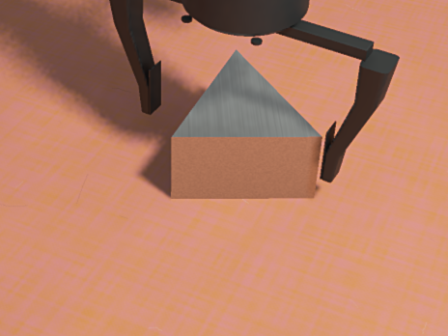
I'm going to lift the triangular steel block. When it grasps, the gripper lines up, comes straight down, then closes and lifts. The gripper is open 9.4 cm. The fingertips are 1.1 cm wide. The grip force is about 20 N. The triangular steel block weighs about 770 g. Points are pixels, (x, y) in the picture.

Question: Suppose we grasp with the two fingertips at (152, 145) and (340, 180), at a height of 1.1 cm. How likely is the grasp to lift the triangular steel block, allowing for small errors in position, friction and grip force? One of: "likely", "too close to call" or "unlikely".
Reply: likely
